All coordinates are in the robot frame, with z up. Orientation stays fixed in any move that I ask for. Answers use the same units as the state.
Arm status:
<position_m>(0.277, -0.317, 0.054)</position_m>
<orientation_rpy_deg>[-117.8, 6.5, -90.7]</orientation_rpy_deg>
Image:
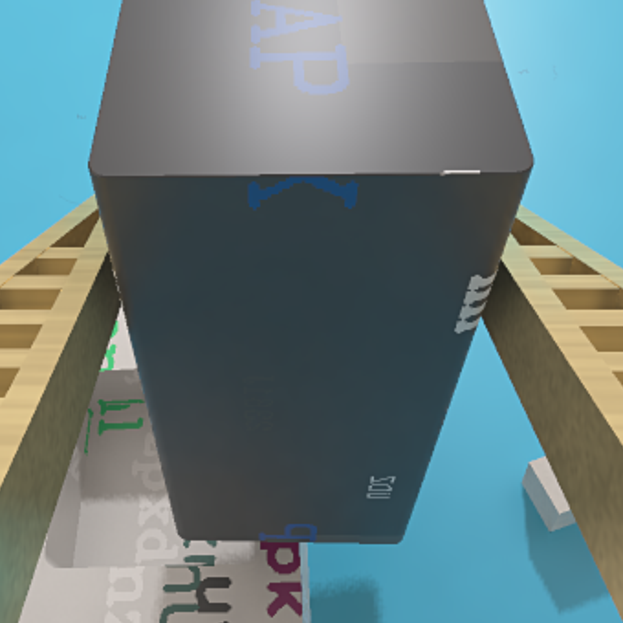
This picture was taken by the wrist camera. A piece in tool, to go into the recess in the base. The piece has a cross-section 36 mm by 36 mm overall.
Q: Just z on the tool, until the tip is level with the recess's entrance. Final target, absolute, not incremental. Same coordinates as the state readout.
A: (0.277, -0.317, 0.047)
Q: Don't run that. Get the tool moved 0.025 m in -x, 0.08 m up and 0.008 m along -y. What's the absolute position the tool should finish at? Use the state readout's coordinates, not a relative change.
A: (0.252, -0.325, 0.134)
